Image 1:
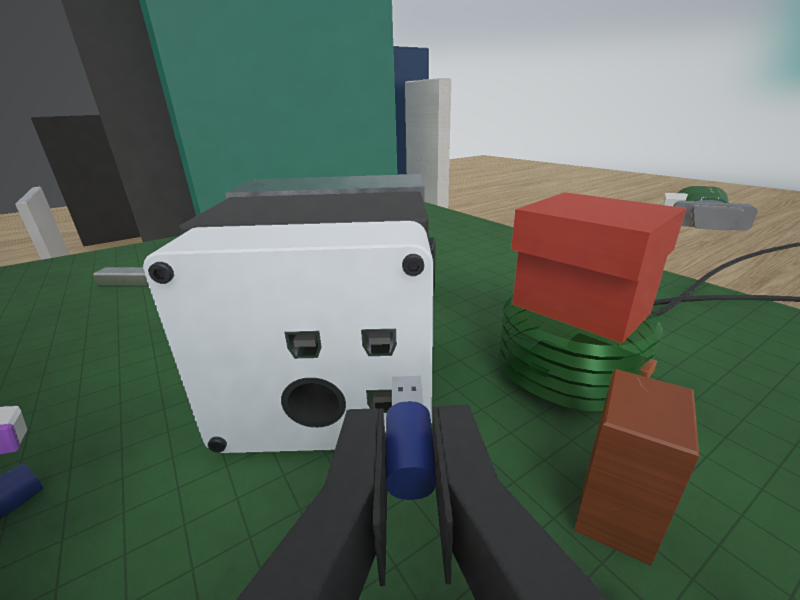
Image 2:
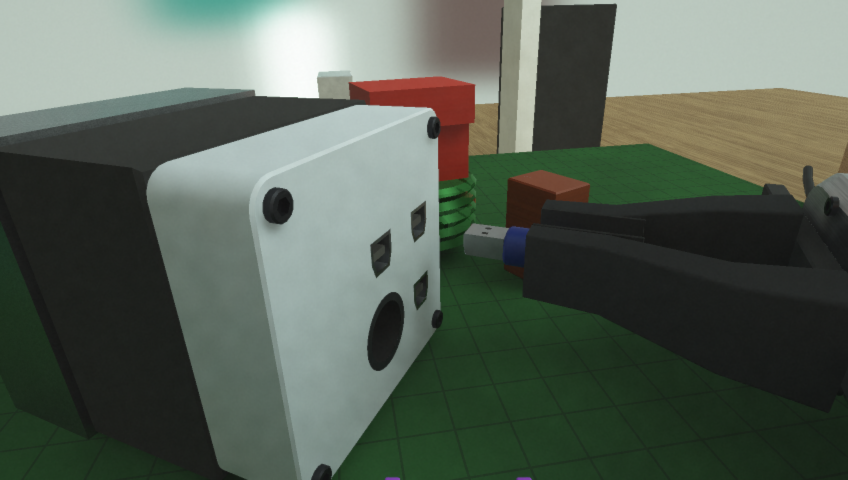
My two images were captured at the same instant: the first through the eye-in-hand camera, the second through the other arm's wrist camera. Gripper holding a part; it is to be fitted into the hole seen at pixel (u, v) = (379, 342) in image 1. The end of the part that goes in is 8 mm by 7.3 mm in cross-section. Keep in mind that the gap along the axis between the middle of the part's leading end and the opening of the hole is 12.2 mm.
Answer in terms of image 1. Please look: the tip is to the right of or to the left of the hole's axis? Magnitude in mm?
Right, 8 mm
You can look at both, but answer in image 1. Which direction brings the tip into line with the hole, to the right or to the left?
Left
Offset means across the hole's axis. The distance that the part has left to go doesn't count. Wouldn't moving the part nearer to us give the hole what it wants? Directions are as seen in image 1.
Yes
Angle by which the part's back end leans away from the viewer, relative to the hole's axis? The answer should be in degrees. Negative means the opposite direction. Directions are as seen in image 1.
0
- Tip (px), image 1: x=406, y=386
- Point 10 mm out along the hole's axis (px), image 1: x=378, y=362
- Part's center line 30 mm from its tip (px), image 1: x=410, y=476
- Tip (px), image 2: x=467, y=239
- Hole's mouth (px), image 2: x=418, y=222
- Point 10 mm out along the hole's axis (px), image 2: x=451, y=226
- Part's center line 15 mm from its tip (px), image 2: x=517, y=246
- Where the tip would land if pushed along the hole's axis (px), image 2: x=429, y=233
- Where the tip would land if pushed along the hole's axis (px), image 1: x=405, y=360
